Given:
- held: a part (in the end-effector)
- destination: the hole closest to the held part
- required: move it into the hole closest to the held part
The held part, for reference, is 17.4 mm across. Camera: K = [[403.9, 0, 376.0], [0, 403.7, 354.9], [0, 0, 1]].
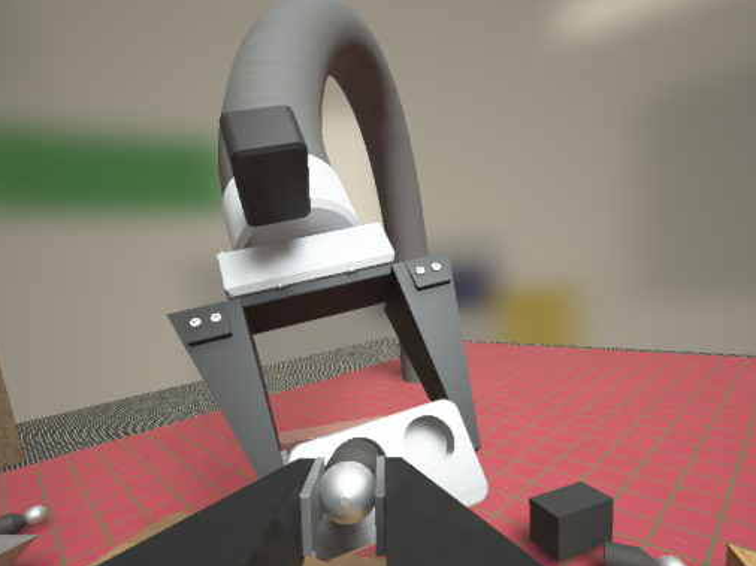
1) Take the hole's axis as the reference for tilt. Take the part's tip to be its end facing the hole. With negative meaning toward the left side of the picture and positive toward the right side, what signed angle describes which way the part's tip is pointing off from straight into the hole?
+9°
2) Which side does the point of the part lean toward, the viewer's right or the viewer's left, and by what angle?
The viewer's right, 9°
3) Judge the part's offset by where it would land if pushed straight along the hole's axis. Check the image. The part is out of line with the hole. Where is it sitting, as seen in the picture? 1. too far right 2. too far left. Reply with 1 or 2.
2
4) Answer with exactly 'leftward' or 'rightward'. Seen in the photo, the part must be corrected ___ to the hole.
rightward
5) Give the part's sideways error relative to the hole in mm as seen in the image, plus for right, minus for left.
-1.8 mm
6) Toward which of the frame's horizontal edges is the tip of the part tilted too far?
Toward the top edge
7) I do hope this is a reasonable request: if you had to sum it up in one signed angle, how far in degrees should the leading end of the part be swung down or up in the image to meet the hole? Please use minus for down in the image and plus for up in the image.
-18°
